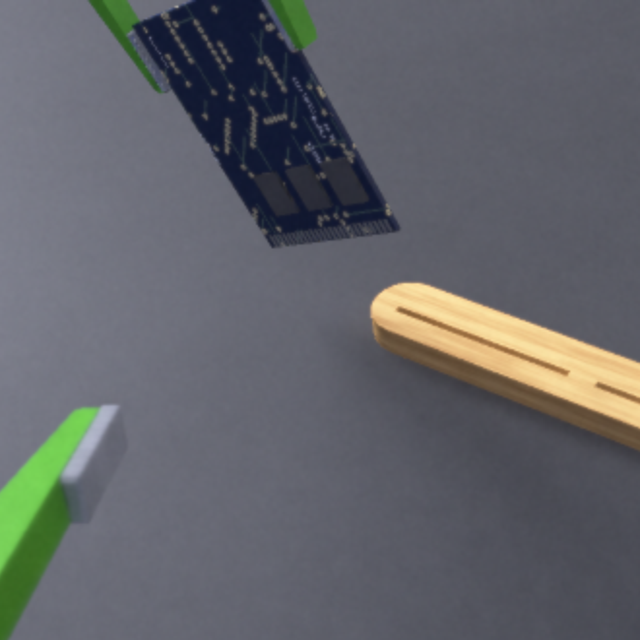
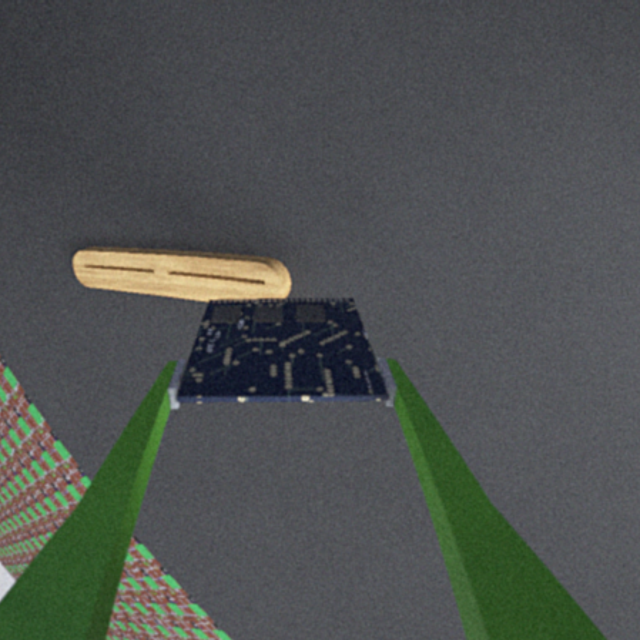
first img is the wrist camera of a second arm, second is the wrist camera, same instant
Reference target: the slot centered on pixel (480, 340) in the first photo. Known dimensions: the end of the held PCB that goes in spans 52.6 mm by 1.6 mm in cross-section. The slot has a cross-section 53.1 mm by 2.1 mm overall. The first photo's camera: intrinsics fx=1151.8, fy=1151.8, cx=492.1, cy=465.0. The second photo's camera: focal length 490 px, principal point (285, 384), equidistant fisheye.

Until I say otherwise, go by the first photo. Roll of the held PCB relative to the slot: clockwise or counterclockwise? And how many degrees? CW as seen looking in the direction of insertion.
Clockwise, 2.8°

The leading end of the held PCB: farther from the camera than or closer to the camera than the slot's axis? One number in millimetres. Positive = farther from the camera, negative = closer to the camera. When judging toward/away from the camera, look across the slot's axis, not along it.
24.9

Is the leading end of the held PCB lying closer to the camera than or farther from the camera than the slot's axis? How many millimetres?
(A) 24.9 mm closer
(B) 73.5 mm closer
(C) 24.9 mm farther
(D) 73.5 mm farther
C

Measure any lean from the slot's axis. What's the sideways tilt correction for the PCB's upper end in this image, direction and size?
Right, 22.3°

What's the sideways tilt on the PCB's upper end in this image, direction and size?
Left, 22.3°

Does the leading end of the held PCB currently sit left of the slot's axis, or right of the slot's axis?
Left

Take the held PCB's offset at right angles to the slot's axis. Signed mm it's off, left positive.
36.2 mm

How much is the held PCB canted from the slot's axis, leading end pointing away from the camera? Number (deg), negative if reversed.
-17.2
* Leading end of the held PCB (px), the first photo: (333, 239)
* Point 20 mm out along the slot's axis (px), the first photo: (477, 282)
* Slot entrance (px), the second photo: (212, 276)
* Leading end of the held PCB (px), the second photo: (281, 299)
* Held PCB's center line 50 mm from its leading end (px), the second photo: (282, 365)
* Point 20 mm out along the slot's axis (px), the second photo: (184, 292)
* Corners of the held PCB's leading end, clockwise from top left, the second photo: (211, 298), (351, 297), (351, 301), (211, 302)
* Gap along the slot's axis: 18.5 mm
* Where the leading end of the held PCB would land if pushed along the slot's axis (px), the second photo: (302, 283)
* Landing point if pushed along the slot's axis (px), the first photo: (341, 291)
